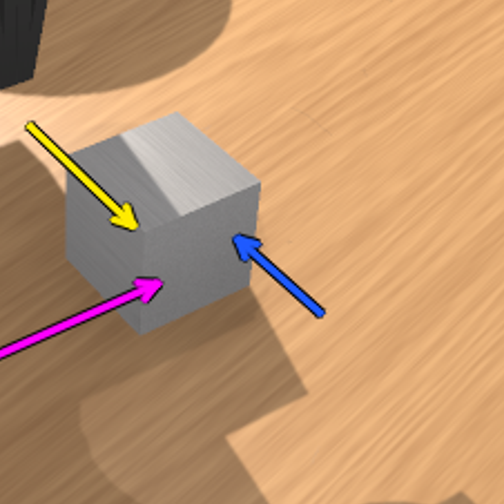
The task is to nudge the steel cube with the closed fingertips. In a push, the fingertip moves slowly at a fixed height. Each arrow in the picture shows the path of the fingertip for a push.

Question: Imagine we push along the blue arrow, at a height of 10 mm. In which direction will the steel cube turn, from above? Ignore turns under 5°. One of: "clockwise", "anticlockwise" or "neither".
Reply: anticlockwise
